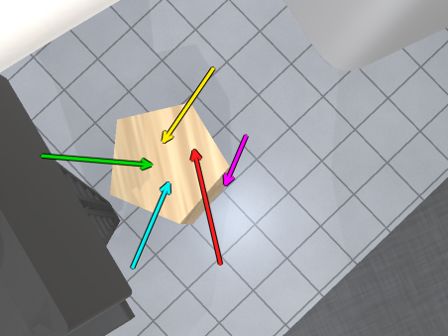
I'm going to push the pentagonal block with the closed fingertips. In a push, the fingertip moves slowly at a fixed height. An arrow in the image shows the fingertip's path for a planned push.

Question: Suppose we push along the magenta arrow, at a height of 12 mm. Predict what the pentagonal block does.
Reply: It slides, and turns clockwise by about 15° (seen from above).
